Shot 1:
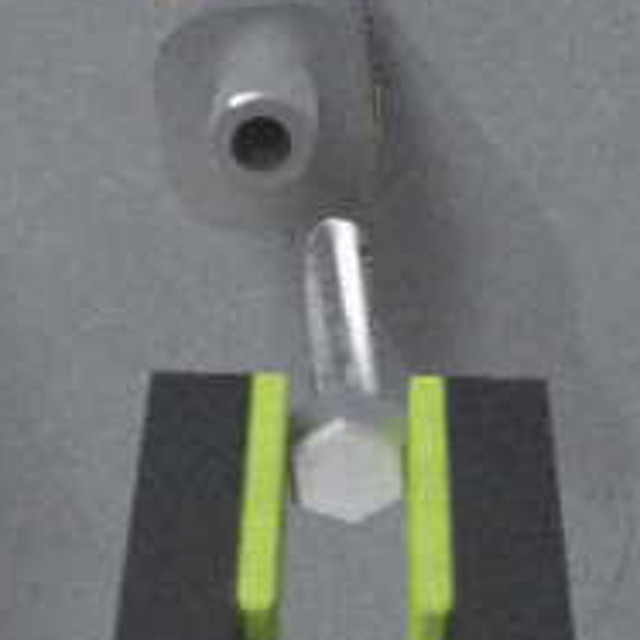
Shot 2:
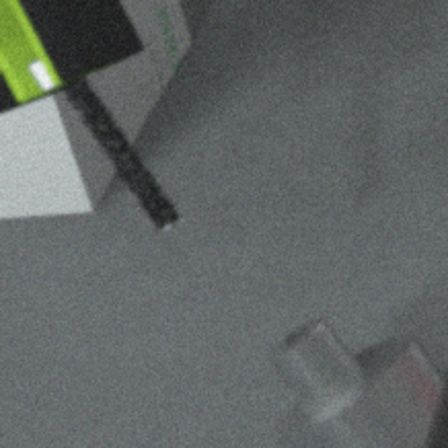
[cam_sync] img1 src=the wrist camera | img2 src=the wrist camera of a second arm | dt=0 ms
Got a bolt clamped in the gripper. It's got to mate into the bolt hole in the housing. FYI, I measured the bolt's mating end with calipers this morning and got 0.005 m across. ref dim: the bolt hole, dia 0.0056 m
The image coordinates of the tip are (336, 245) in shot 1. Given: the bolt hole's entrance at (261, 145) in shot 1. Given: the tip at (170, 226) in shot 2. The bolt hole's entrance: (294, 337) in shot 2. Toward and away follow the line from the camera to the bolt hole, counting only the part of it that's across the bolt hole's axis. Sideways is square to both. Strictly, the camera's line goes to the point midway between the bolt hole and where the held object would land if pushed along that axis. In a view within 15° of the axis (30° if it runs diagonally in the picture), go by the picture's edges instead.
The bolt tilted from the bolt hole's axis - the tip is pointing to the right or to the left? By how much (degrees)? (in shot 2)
4° left
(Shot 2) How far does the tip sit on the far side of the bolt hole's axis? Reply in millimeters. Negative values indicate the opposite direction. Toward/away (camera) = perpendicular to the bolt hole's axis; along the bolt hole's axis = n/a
6
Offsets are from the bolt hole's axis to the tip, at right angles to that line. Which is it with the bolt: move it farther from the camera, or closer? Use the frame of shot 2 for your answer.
Move it closer to the camera, 6 mm.
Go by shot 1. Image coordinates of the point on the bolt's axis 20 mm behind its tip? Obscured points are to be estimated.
(344, 389)
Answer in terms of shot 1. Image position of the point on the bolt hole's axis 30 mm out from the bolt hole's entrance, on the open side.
(240, 287)
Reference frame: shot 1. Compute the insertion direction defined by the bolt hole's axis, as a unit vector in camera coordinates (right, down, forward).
[0.01, -0.53, 0.85]
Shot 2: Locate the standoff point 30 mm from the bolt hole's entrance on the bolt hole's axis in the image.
(170, 176)
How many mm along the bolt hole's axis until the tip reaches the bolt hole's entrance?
23 mm
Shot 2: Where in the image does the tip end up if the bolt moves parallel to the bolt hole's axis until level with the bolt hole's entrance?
(265, 347)
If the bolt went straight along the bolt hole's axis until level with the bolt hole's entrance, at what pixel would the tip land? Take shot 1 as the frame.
(340, 140)
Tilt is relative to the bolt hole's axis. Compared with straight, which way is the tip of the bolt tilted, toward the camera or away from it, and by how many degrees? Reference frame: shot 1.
Toward the camera, 5°
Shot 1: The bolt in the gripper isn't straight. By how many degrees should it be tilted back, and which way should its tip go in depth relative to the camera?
5°, tip away from the camera
